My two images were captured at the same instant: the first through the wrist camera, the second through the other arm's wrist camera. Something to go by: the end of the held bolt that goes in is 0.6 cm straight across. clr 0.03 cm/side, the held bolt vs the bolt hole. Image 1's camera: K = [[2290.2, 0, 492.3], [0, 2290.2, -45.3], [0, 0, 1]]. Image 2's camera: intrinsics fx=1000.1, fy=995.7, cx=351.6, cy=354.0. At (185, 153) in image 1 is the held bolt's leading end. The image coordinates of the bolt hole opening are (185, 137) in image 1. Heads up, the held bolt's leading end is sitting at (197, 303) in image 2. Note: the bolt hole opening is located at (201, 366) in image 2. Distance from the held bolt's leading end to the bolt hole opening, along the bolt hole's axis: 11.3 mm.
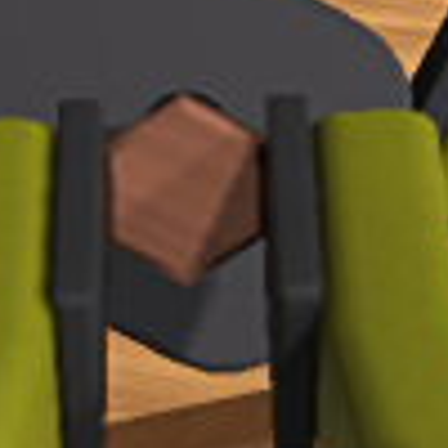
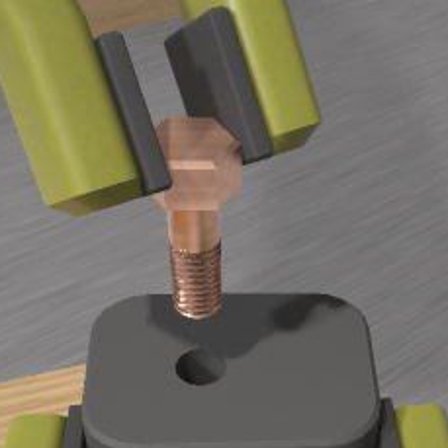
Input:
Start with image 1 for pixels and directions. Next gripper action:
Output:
It's lined up and straight, so guide it straight in.
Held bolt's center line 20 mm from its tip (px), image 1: (185, 186)
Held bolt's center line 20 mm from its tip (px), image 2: (191, 166)
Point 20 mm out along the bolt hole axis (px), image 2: (195, 247)
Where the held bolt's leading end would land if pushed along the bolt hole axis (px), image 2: (201, 366)
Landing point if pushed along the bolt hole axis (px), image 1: (185, 137)
